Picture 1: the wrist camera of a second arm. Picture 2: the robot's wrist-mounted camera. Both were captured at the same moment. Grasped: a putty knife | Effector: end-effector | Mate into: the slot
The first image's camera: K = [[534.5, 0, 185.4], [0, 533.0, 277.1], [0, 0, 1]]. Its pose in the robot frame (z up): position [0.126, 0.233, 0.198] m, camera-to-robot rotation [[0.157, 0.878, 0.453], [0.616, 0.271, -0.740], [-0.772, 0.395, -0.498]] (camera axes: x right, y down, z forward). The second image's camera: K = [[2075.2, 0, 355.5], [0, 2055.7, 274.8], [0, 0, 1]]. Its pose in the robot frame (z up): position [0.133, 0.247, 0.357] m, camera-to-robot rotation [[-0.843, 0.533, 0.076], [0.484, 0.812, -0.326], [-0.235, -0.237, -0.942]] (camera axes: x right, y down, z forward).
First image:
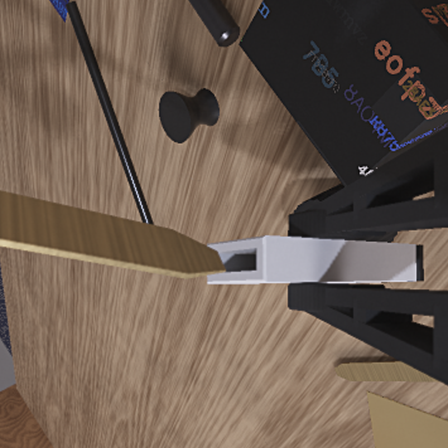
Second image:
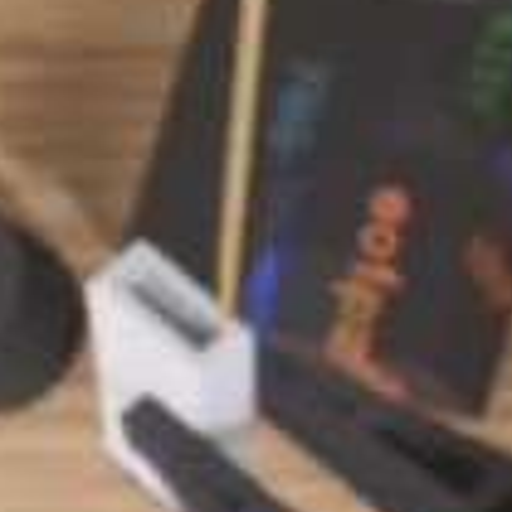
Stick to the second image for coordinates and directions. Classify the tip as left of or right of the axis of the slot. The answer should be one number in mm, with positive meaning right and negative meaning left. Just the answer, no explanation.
6
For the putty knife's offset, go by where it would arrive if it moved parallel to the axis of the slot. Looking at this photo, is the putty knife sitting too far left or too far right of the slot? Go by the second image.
It's sitting too far right.
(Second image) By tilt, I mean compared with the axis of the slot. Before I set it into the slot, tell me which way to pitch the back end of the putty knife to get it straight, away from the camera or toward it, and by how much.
Toward the camera by 9°
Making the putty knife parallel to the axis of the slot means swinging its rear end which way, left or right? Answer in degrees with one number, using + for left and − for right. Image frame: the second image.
4
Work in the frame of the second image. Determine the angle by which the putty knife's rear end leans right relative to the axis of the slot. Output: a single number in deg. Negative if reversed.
4
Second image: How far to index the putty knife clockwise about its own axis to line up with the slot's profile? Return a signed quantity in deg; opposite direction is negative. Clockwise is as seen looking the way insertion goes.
-47
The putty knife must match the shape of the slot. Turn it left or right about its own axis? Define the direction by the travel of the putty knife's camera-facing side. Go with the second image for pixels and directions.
Right
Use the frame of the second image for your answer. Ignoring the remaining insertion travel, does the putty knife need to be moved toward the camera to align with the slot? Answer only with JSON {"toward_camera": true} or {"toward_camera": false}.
{"toward_camera": false}
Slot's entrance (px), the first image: x=233, y=261
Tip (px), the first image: x=220, y=261
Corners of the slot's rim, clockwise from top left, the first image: x=211, y=253, x=256, y=247, x=257, y=270, x=212, y=273
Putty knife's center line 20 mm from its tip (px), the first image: x=108, y=238
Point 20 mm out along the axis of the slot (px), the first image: x=139, y=259
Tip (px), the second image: x=222, y=317
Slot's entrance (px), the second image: x=170, y=306
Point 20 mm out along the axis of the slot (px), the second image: x=164, y=212
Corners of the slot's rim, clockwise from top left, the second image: x=114, y=281, x=140, y=259, x=225, y=332, x=200, y=355
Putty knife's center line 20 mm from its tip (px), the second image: x=234, y=194
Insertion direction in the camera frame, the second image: [-0.05, 0.51, 0.86]
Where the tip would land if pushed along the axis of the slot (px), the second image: x=223, y=359
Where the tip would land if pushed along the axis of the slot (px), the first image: x=265, y=262
